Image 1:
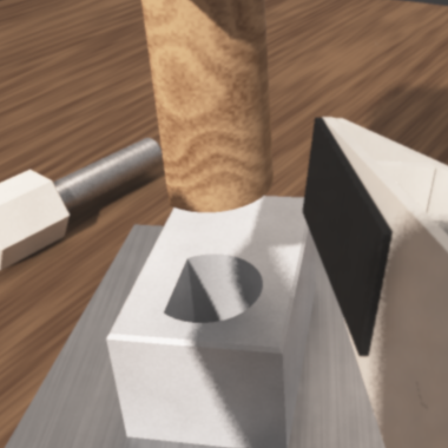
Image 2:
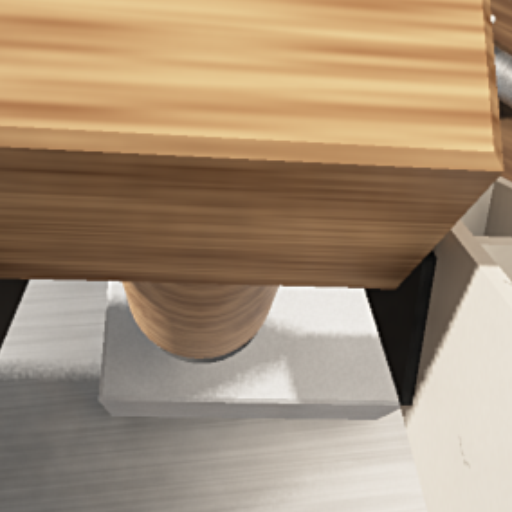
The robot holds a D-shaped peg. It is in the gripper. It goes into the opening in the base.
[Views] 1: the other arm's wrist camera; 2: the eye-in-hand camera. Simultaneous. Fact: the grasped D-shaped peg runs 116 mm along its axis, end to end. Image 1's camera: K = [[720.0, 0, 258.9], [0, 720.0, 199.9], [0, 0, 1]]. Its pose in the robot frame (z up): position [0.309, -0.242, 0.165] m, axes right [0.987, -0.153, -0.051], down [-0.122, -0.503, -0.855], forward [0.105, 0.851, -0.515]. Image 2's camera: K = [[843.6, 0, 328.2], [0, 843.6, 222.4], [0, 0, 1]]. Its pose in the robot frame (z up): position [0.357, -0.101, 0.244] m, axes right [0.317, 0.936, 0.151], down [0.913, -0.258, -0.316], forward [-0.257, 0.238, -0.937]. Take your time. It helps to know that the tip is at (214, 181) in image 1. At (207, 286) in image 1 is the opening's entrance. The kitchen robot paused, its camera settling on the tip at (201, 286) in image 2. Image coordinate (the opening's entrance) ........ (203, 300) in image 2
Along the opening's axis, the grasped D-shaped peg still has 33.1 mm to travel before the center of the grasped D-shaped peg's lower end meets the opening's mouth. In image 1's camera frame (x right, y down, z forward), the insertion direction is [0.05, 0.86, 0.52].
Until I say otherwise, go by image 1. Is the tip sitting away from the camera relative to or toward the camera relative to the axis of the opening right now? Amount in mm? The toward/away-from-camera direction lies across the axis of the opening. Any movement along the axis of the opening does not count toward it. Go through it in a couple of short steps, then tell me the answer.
Image 1: tip at (214, 181), opening at (207, 286)
Image 2: tip at (201, 286), opening at (203, 300)
Let g be the gap along the axis, d the offset away from image 1's camera, and s the offset to the right in image 1
s ≈ 4.6 mm
In image 1 it looks 25.1 mm out along the axis: 0.79 g + 0.61 d - 0.01 s = 25.1
In image 2 it looks -0.4 mm across the axis (right is positive): 0.96 d + 0.28 s = -0.4
Solving: g = 33.2 mm, d = -1.8 mm
=> toward, 1.8 mm
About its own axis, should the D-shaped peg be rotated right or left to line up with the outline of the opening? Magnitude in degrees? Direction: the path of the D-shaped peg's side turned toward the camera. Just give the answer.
left, 1°
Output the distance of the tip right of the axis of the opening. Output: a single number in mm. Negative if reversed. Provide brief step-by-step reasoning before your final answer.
Tip at (214, 181), opening at (207, 286)
Gap along the axis ≈ 33.1 mm
Pushed straight in, it lands at (224, 288)
Its miss has a component of 17.2 px right
Scale that way ≈ 3.71 px/mm
Offset = 17.2 / 3.71 = 4.6 mm
=> 4.6
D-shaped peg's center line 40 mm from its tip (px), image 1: (199, 21)
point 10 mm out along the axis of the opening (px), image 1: (204, 256)
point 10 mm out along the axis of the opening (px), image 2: (203, 290)
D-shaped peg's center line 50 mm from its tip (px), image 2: (204, 201)
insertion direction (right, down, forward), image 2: [-0.15, 0.32, 0.94]
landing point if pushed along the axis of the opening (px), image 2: (200, 320)
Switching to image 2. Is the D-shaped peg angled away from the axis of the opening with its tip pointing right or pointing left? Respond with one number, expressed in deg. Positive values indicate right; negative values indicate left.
0
